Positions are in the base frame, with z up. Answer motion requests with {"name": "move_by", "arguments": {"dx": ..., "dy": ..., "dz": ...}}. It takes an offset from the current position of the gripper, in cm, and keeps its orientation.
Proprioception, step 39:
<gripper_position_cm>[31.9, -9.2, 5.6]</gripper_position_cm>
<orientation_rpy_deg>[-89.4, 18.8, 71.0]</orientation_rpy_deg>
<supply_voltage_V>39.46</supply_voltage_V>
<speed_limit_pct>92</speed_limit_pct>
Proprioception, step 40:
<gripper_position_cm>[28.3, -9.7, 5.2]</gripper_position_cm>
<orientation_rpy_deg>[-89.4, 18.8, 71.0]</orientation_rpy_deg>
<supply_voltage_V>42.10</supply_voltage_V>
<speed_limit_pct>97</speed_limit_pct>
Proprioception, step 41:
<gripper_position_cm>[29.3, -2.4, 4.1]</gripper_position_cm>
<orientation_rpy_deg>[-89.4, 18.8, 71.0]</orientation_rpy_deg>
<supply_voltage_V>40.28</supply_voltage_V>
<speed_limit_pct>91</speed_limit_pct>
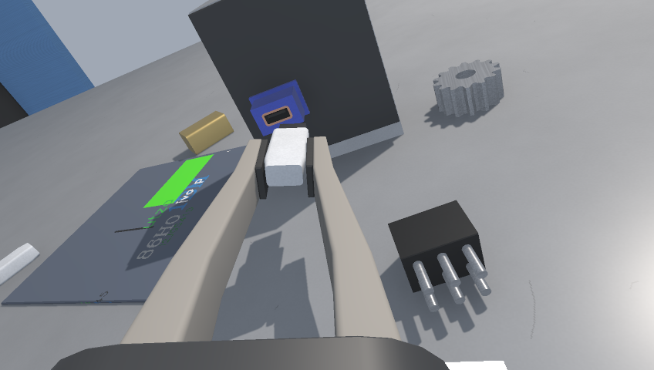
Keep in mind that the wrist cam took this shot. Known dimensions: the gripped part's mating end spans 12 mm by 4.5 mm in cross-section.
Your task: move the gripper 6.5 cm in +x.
{"name": "move_by", "arguments": {"dx": 6.5, "dy": 0.0, "dz": 0.0}}

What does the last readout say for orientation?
[-89.4, 18.8, 71.0]

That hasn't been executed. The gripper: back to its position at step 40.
{"name": "move_by", "arguments": {"dx": -1.0, "dy": -7.3, "dz": 1.1}}
